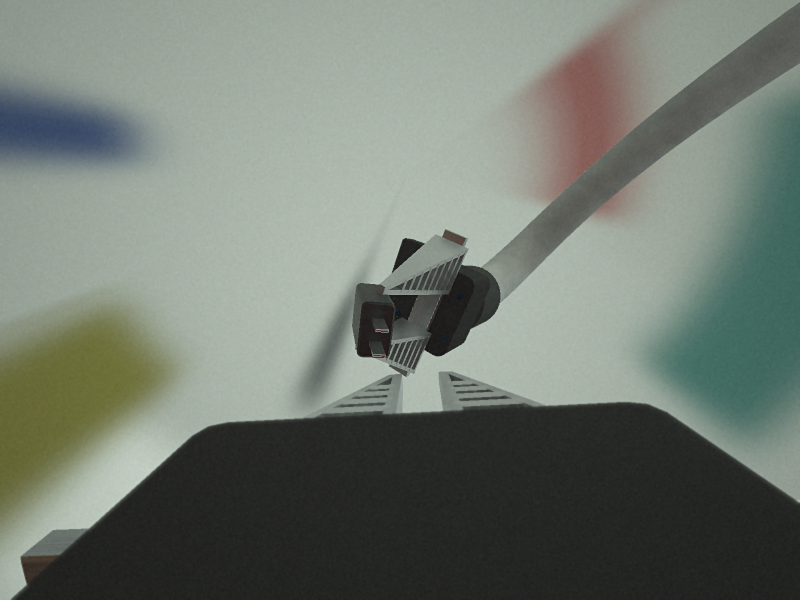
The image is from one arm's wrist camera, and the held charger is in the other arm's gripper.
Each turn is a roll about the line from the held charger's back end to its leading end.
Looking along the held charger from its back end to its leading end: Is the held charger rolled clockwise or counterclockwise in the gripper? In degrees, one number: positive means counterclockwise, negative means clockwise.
-13

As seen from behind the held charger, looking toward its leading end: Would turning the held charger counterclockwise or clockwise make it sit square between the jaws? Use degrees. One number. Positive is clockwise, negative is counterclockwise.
-13

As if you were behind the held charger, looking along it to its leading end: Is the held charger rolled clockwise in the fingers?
Yes

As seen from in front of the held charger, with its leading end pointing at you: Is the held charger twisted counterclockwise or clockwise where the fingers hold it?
Counterclockwise
